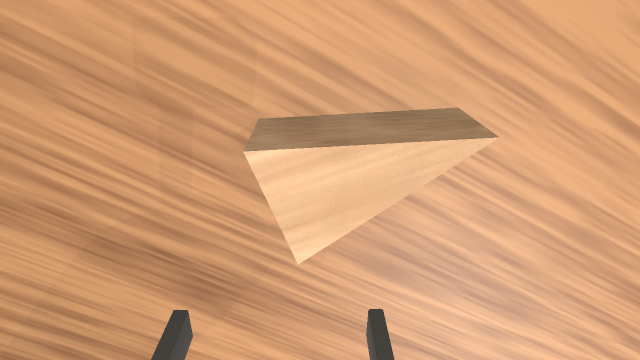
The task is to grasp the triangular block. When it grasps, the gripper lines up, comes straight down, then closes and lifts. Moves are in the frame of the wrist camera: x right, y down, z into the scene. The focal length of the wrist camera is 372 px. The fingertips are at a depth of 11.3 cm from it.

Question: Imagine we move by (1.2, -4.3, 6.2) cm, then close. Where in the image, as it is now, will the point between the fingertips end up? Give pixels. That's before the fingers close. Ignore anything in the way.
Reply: (319, 180)

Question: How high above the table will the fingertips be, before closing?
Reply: 1.1 cm

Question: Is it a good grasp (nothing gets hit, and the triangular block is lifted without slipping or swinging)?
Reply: No.
